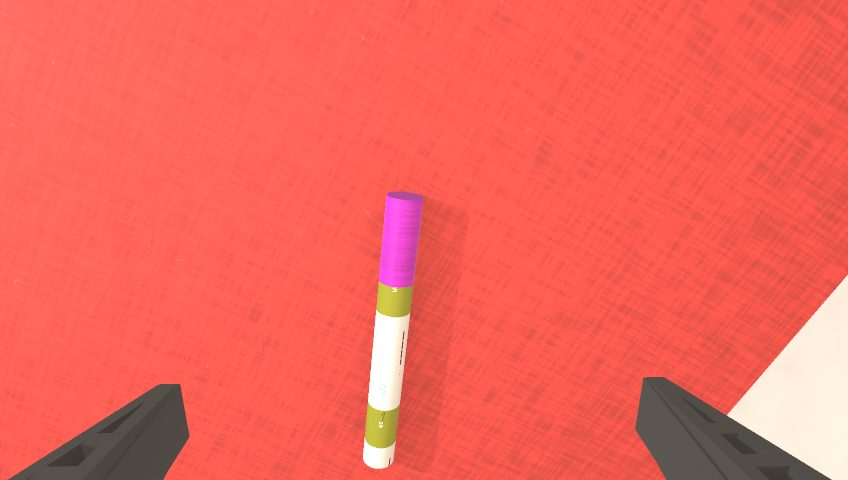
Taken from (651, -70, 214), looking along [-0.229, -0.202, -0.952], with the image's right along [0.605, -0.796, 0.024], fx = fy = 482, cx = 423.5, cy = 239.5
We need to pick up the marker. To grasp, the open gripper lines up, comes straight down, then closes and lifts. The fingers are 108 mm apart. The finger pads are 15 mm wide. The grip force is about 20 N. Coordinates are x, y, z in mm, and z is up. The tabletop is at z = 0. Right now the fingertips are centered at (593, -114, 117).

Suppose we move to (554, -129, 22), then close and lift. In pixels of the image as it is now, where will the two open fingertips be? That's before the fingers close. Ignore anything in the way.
(267, 351) and (508, 348)

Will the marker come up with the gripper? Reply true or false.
false

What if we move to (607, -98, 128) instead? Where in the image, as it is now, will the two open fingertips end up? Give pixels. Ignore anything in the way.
(121, 357) and (654, 350)

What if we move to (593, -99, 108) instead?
(146, 356) and (580, 351)

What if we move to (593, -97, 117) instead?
(117, 373) and (586, 366)

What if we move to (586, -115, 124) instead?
(156, 455) and (630, 447)

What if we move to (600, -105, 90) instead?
(211, 316) and (591, 312)

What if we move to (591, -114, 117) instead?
(180, 418) and (631, 410)
